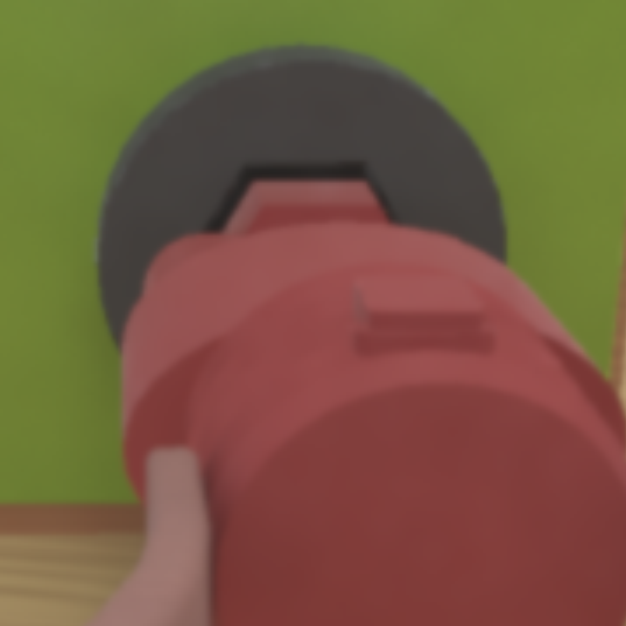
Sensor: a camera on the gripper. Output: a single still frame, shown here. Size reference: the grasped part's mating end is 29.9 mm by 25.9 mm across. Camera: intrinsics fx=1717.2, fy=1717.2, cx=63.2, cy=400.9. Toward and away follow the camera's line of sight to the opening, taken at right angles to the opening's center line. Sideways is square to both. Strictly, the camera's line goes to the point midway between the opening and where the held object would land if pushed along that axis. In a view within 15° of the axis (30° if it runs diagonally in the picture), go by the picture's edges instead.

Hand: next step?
It's lined up and straight, so guide it straight in.
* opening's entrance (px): [301, 264]
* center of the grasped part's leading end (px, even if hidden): [304, 270]
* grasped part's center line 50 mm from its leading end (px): [356, 399]
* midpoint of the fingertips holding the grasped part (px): [410, 505]
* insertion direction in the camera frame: [0.01, -0.36, 0.93]
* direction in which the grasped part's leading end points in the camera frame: [0.01, -0.36, 0.93]
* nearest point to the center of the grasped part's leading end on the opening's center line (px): [304, 271]
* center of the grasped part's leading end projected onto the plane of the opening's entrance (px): [301, 263]
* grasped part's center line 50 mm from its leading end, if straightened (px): [356, 400]
